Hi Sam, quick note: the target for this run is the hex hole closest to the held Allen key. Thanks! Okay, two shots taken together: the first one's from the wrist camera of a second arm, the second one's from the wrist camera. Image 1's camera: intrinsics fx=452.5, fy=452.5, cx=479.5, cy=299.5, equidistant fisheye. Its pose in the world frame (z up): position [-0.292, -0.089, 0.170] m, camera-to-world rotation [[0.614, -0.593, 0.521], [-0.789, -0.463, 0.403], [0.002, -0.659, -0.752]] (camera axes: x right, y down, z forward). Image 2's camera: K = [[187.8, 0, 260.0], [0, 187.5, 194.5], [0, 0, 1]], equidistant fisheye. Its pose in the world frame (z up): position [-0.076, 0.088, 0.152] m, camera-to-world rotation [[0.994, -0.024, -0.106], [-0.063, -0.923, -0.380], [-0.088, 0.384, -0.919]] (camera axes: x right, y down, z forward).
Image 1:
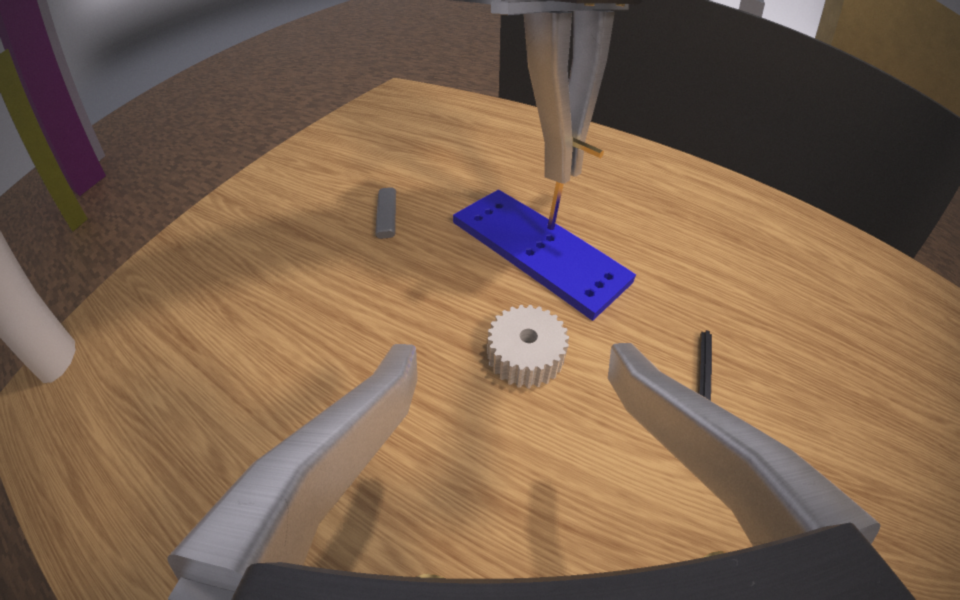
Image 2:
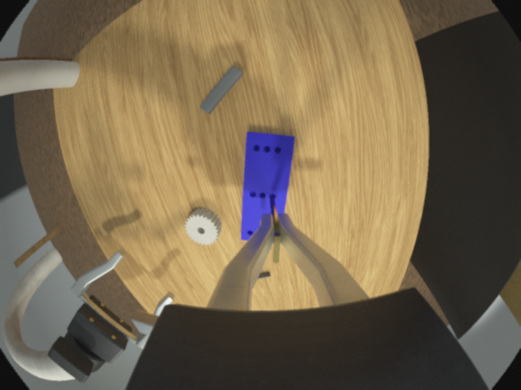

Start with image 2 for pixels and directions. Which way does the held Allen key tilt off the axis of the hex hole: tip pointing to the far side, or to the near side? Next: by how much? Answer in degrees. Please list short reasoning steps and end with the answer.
If it were straight, the held Allen key would be seen about 24° from end-on
It's seen about 25° from end-on
Its rear end leans 25 - 24 = 1° to the far side, so its tip points to the near side
So: near side, 1°
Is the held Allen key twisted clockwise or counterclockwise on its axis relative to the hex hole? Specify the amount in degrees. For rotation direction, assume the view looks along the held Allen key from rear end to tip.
Can't tell exactly from this view: probably between 20° clockwise and 18° counterclockwise. A closer look or another angle would help.
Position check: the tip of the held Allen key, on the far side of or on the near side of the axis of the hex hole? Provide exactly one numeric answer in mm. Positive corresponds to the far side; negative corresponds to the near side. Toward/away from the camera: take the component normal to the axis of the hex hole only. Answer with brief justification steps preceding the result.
Image 2: tip at (272, 199), hex hole at (272, 196)
Image 1: tip at (550, 228), hex hole at (550, 237)
Let g be the gap along the axis, d the offset away from image 2's camera, and s the offset to the right in image 2
s ≈ -0.2 mm
In image 2 it looks 2.6 mm out along the axis: 0.39 g + 0.92 d = 2.6
In image 1 it looks 6.3 mm out along the axis: 0.76 g - 0.35 d + 0.55 s = 6.3
Solving: g = 8.1 mm, d = -0.6 mm
So: -0.6
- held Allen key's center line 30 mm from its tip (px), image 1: (558, 189)
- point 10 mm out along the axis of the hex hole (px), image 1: (551, 226)
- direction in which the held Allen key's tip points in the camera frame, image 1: [-0.07, 0.70, 0.71]
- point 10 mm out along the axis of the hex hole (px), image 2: (272, 200)
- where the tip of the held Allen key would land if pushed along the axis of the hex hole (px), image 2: (272, 196)
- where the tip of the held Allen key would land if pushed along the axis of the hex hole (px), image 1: (549, 237)
